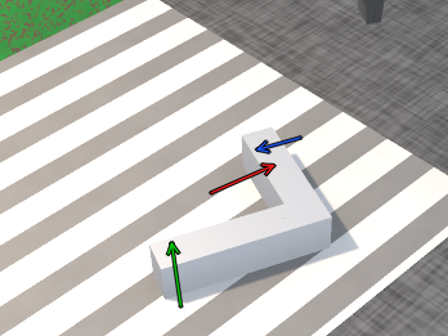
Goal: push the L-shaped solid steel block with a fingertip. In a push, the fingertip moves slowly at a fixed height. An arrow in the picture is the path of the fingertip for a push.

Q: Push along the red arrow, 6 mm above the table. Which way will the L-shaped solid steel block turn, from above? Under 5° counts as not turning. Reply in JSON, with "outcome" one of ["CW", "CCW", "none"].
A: {"outcome": "CW"}
